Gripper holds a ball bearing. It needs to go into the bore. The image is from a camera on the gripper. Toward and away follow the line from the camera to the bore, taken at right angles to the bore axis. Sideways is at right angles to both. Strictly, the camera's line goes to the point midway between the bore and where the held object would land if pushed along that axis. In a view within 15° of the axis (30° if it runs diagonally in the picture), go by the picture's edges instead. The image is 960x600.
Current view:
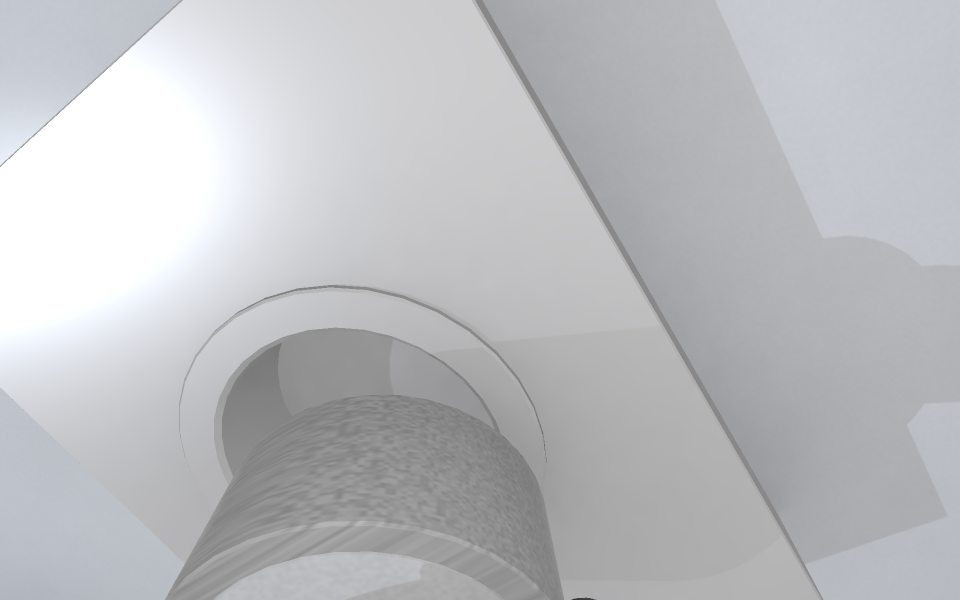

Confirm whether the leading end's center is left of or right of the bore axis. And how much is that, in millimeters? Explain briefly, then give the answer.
Leading end at [388, 531], bore at [358, 462]
Gap along the axis ≈ 10.3 mm
Pushed straight in, it lands at [404, 481]
Its miss has a component of 50.0 px right
Scale that way ≈ 6.31 px/mm
Offset = 50.0 / 6.31 = 7.9 mm
Final answer: Right, 7.9 mm

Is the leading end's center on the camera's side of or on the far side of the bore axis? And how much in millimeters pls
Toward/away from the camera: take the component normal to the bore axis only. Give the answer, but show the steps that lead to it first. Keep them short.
Leading end at [388, 531], bore at [358, 462]
Gap along the axis ≈ 10.3 mm
Pushed straight in, it lands at [404, 481]
Its miss has a component of 2.9 px away from the camera
Scale that way ≈ 4.91 px/mm
Offset = 2.9 / 4.91 = 0.6 mm
Final answer: Far side, 0.6 mm

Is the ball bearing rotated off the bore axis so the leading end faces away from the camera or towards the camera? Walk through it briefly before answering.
Leading end at [388, 531]
10 mm back along its center line: [379, 591]
If it were straight, that would be at [369, 592]
The difference has a component of 3.5 px towards the camera
At about 5.55 px/mm, that's 3.5 / 5.55 = 0.6 mm
Its tail end leans asin(0.6 / 10) = 3° that way, so its leading end points away from the camera
Final answer: Away

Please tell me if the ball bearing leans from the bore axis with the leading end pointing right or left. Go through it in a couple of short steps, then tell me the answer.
Leading end at [388, 531]
10 mm back along its center line: [379, 591]
If it were straight, that would be at [369, 592]
The difference has a component of 9.3 px right
At about 7.93 px/mm, that's 9.3 / 7.93 = 1.2 mm
Its tail end leans asin(1.2 / 10) = 7° that way, so its leading end points left
Final answer: Left

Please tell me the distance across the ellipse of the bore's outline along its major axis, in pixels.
288 px

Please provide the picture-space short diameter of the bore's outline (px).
225 px

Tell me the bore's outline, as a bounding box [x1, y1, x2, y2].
[219, 334, 500, 567]

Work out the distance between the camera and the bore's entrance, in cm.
9.4 cm

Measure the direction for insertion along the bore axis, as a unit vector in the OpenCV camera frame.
[0.09, -0.39, 0.92]

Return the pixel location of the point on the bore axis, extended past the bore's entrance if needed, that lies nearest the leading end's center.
[336, 509]
